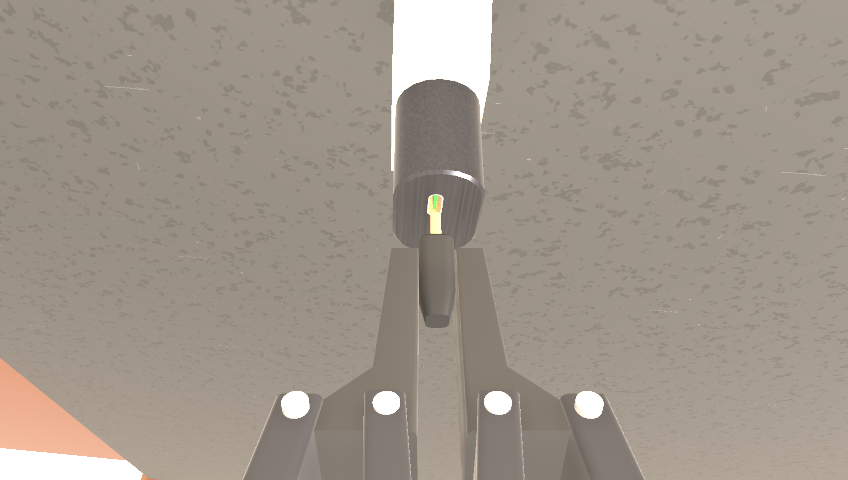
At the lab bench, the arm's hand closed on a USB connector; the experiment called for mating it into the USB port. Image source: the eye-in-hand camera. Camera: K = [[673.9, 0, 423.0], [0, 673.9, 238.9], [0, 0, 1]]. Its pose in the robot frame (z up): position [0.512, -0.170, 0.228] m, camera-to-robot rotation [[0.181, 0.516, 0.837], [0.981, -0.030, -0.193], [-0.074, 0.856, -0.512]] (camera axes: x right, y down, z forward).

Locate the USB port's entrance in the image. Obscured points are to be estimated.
[435, 205]
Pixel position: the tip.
[435, 220]
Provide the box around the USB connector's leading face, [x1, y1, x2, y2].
[430, 211, 440, 229]
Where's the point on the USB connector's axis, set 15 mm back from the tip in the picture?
[436, 274]
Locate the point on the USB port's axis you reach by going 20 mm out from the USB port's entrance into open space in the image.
[435, 276]
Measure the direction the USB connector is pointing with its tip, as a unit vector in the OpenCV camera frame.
[-0.01, -0.85, 0.52]
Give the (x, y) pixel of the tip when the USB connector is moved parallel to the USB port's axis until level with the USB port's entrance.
[435, 207]
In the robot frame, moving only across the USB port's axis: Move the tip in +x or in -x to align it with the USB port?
-x
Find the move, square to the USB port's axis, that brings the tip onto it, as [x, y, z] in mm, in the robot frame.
[-1.3, 0.1, 0.0]
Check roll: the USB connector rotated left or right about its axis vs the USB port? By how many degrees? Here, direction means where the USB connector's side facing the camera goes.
3° left
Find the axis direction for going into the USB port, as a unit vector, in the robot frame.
[-0.02, -0.07, -1.00]
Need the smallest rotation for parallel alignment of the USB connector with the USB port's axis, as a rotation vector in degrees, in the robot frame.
[0, 1, 0]
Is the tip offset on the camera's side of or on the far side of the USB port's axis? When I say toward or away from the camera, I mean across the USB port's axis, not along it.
Far side
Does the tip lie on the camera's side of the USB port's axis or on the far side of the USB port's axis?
Far side
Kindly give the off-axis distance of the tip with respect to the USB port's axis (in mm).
1.3
